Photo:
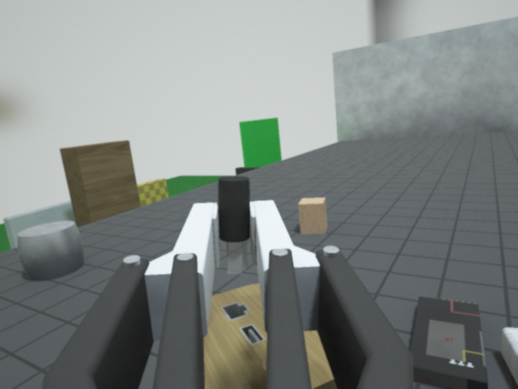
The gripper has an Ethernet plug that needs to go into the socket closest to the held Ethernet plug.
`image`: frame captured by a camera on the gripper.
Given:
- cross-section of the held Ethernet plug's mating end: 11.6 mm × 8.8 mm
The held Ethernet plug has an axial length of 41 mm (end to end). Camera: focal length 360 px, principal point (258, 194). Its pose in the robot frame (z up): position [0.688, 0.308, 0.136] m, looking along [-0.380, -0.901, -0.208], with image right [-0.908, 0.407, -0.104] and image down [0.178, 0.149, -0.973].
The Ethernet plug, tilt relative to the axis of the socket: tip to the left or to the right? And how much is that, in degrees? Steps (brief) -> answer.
Tip at (235, 269)
30 mm back along its center line: (234, 203)
If it were straight, that would be at (226, 204)
The difference has a component of 7.6 px to the right
At about 2.33 px/mm, that's 7.6 / 2.33 = 3.3 mm
Its rear end leans asin(3.3 / 30) = 6° that way, so its tip points to the left
So: Left, 6°
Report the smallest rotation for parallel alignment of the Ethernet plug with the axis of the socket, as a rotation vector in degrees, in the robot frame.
[1, 6, 0]
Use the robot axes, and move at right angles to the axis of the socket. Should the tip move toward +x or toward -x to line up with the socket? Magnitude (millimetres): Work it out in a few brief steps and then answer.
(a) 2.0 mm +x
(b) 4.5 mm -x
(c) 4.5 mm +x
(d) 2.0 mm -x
Move to the right ≈ -2.8 mm, along [-0.96, 0.29, 0.00]
Move away from the viewer ≈ 2.2 mm, along [-0.29, -0.96, 0.00]
x: -2.8 × -0.96 + 2.2 × -0.29 = 2.0 mm
So: a
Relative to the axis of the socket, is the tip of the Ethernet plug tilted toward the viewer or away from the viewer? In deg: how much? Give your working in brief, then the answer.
Tip at (235, 269)
30 mm back along its center line: (234, 203)
If it were straight, that would be at (226, 204)
The difference has a component of 0.4 px away from the viewer
At about 0.52 px/mm, that's 0.4 / 0.52 = 0.8 mm
Its rear end leans asin(0.8 / 30) = 2° that way, so its tip points toward the viewer
So: Toward, 2°
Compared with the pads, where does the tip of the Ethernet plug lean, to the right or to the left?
Left
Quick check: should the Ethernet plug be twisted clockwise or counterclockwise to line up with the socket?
counterclockwise
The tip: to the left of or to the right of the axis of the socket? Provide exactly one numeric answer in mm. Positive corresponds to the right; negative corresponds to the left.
+2.8
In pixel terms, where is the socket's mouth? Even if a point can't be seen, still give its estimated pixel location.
(234, 311)
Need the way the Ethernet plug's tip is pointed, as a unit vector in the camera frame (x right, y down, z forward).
[0.00, 0.98, 0.17]
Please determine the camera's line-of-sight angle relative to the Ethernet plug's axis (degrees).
68°
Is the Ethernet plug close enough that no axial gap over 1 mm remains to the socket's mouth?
No
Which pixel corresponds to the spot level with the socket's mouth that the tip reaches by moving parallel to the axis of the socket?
(240, 312)
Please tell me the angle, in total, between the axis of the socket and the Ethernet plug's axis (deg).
6°
